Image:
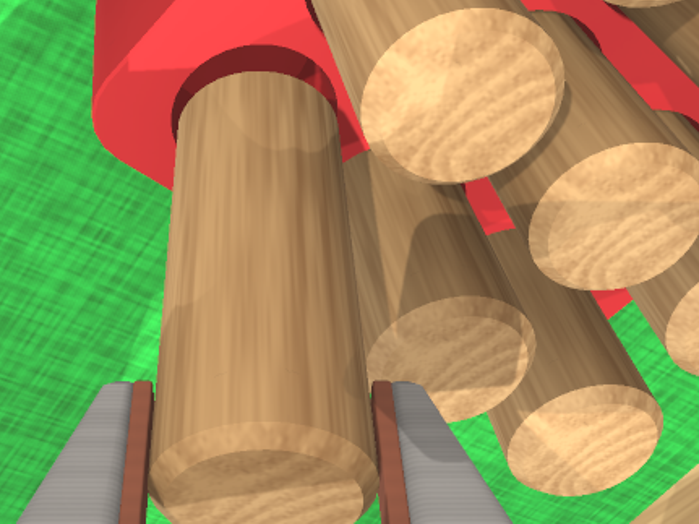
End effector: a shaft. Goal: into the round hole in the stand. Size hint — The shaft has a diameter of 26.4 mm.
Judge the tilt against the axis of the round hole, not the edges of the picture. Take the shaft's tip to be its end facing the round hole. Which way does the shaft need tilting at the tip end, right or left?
Left
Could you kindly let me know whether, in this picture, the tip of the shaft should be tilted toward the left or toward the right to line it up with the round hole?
The tip should be tilted toward the left.
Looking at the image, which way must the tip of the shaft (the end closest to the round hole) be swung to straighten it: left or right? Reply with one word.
left
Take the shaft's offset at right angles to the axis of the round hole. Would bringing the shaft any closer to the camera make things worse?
Yes
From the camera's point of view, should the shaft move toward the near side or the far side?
Toward the far side.
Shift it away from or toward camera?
Away
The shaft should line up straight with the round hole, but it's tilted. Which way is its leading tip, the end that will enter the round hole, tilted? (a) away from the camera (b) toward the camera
b
